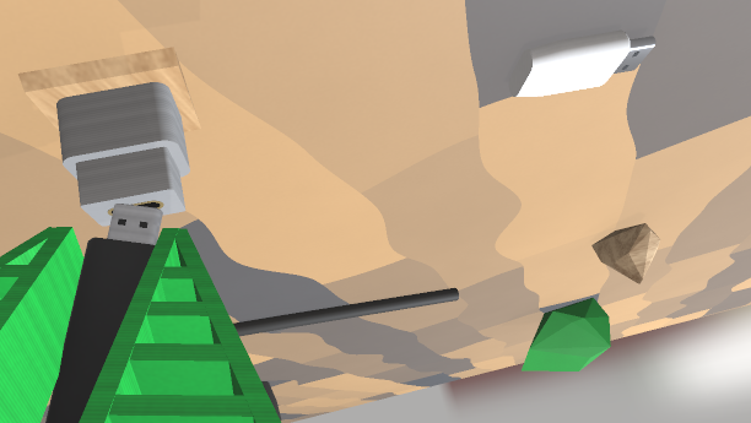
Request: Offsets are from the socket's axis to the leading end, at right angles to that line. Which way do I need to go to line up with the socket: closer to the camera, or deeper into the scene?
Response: Deeper into the scene.
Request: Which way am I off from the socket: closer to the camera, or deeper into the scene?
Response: Closer to the camera.
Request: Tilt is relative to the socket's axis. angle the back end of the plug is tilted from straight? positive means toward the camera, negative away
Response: -6°
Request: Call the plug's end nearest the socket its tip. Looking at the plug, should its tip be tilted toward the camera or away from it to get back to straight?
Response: away
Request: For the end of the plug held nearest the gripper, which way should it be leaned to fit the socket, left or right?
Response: right
